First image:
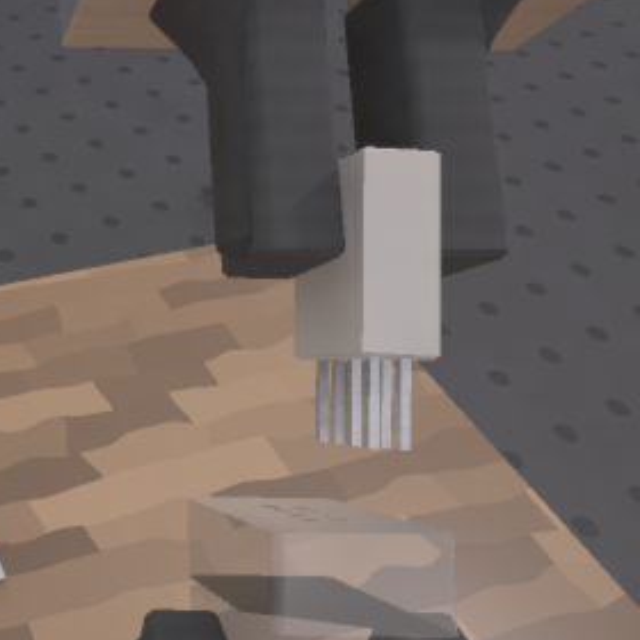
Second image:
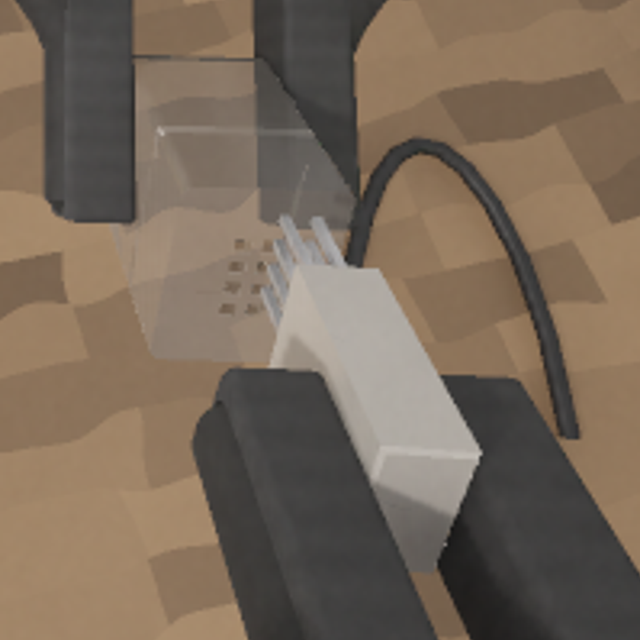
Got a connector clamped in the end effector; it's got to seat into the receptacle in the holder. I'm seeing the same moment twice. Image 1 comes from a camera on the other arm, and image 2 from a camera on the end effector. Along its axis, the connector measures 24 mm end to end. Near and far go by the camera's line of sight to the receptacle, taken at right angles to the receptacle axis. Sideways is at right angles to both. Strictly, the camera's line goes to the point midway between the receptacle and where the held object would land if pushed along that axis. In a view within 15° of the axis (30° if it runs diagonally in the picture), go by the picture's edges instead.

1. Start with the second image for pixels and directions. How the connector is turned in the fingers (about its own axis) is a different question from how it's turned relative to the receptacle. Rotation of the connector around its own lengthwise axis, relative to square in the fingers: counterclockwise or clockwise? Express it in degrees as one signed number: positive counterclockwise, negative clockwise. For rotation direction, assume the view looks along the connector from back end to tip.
0
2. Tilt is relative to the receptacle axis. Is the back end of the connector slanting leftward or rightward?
It slants leftward.
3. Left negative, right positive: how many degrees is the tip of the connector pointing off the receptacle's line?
2°
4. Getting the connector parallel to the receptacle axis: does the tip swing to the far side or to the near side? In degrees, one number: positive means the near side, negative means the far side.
1
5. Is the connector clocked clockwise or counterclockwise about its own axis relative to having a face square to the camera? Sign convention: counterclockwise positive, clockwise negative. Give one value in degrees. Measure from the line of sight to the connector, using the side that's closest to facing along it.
-30
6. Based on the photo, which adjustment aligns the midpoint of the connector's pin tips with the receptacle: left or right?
Left
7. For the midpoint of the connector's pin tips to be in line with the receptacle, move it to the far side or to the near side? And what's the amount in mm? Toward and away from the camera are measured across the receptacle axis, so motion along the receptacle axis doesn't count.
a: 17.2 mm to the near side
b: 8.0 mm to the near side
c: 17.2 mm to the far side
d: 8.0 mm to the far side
d
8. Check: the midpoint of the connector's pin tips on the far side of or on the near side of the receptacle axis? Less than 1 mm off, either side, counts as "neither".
Near side
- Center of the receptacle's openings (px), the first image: (303, 513)
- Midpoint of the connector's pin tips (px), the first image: (359, 445)
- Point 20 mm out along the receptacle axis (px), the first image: (296, 306)
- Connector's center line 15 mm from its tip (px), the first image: (361, 271)
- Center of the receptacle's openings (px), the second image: (248, 279)
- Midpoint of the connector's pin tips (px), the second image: (290, 255)
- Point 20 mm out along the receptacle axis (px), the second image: (334, 462)
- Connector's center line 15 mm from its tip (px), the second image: (356, 398)
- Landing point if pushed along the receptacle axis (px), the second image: (261, 201)
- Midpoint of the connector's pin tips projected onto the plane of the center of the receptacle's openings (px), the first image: (363, 530)
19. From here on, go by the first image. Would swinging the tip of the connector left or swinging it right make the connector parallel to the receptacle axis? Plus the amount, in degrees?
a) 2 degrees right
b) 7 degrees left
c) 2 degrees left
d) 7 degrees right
a
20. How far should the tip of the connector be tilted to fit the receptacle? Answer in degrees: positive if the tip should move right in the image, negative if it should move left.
+2°
